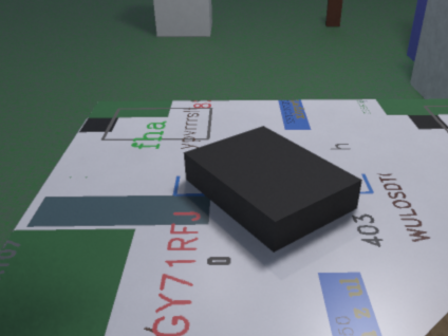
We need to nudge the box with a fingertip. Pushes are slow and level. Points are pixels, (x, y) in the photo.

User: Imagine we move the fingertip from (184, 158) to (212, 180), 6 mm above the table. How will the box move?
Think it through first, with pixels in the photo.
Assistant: In the photo, it goes mostly right.
The center of mass is at (267, 179). Projected to the push's height, it's at (267, 186).
The push's line passes below the center of mass.
Pushing right, below the center of mass, turns it counterclockwise.
Answer: It slides, and turns counterclockwise by about 10° (seen from above).
